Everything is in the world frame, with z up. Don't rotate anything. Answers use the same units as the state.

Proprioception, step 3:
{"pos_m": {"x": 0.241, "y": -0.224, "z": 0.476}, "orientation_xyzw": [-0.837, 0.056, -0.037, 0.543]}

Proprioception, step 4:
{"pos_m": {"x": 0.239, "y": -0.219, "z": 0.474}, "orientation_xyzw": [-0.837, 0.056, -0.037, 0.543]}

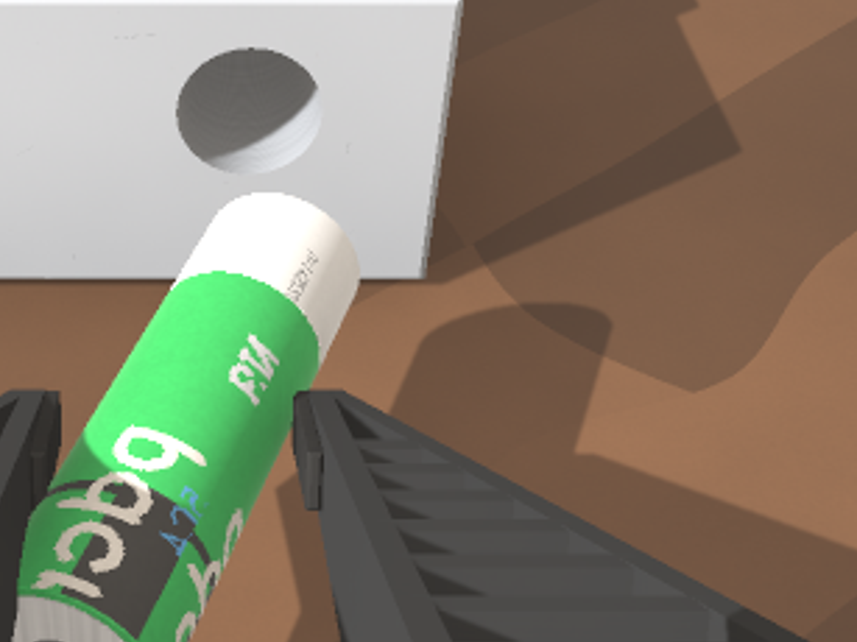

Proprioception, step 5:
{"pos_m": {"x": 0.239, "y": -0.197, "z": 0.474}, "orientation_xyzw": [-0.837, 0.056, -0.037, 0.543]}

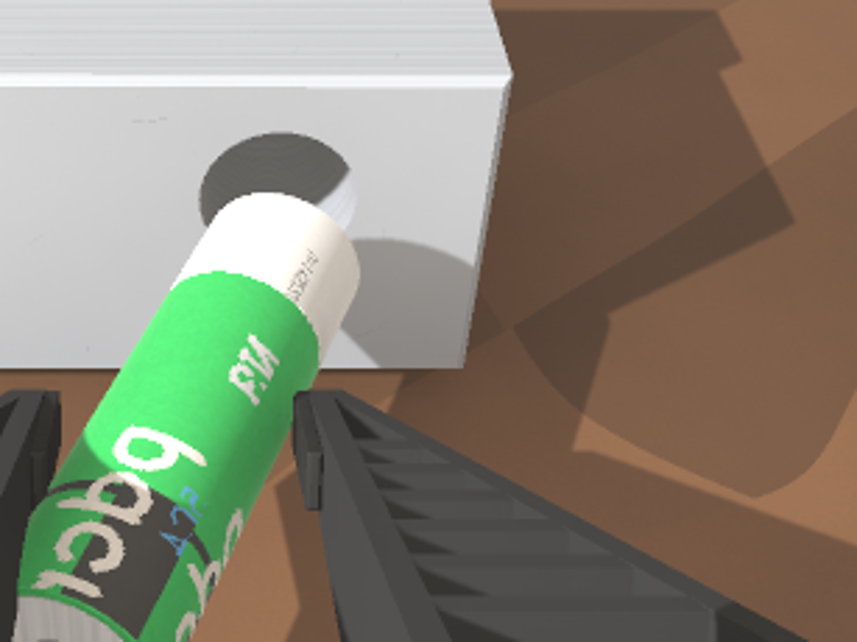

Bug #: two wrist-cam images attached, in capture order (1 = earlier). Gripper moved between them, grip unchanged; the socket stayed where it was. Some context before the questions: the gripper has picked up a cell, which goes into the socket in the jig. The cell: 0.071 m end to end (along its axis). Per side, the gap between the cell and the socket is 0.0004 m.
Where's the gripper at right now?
{"x": 0.239, "y": -0.197, "z": 0.474}
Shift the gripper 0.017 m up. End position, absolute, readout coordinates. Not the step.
{"x": 0.239, "y": -0.197, "z": 0.491}
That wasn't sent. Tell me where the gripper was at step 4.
{"x": 0.239, "y": -0.219, "z": 0.474}
